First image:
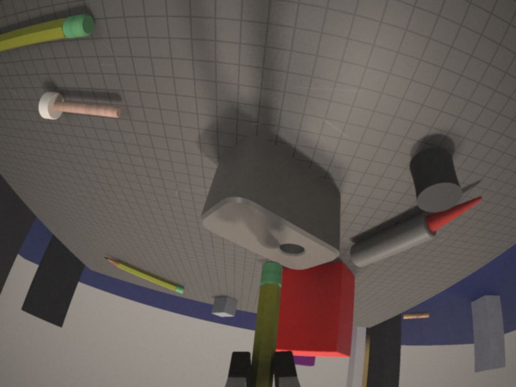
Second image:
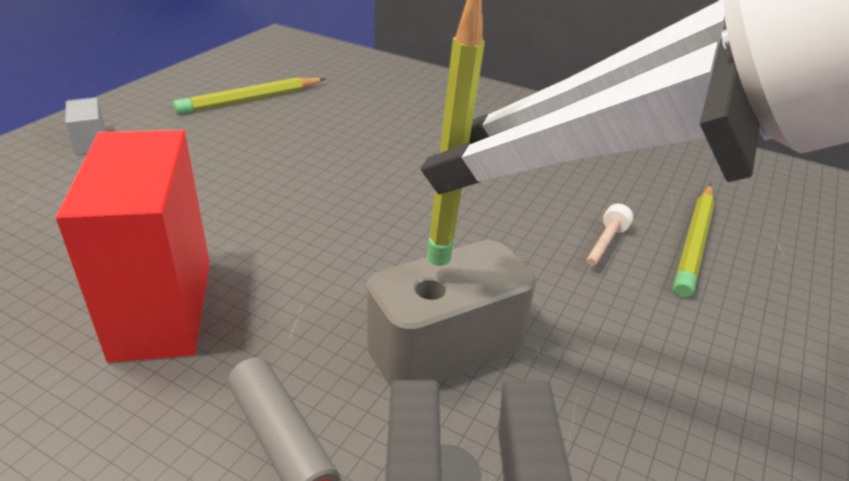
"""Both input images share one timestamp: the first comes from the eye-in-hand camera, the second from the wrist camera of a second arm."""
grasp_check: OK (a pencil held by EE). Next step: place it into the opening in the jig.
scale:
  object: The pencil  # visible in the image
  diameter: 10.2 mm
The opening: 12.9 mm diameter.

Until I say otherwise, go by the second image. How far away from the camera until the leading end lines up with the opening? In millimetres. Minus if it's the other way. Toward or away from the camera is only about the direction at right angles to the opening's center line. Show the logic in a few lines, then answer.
The second image: leading end at [438, 259], opening at [430, 288]
The first image: leading end at [272, 265], opening at [291, 250]
Let g be the gap along the axis, d the offset away from the second image's camera, and s the offset to the right in the second image
s ≈ 2.4 mm
In the second image it looks 12.4 mm out along the axis: 0.76 g + 0.65 d = 12.4
In the first image it looks -8.5 mm across the axis (right is positive): -0.95 d - 0.32 s = -8.5
Solving: g = 9.4 mm, d = 8.1 mm
Final answer: -8.1

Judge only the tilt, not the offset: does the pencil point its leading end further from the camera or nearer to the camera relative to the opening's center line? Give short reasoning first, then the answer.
Leading end at [438, 259]
50 mm back along its center line: [452, 161]
If it were straight, that would be at [447, 155]
The difference has a component of 5.8 px nearer to the camera
At about 1.32 px/mm, that's 5.8 / 1.32 = 4.4 mm
Its tail end leans asin(4.4 / 50) = 5° that way, so its leading end points further from the camera
Final answer: further

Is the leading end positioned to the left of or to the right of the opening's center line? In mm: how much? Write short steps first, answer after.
Leading end at [438, 259], opening at [430, 288]
Gap along the axis ≈ 9.4 mm
Pushed straight in, it lands at [437, 276]
Its miss has a component of 5.7 px to the right
Scale that way ≈ 2.35 px/mm
Offset = 5.7 / 2.35 = 2.4 mm
Final answer: 2.4 mm right

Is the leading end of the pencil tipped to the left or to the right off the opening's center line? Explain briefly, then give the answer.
Leading end at [438, 259]
50 mm back along its center line: [452, 161]
If it were straight, that would be at [447, 155]
The difference has a component of 5.4 px to the right
At about 2.68 px/mm, that's 5.4 / 2.68 = 2.0 mm
Its tail end leans asin(2.0 / 50) = 2° that way, so its leading end points to the left
Final answer: left
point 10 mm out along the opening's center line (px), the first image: [289, 268]
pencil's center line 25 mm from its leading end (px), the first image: [268, 312]
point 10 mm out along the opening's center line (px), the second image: [432, 269]
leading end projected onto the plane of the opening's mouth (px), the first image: [275, 248]

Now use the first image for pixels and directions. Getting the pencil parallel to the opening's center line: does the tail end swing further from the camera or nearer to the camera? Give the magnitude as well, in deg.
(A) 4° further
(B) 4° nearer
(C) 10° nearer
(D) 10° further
A

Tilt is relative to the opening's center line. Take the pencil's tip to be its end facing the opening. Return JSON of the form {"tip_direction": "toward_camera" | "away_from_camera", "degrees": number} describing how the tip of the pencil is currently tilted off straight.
{"tip_direction": "away_from_camera", "degrees": 4}
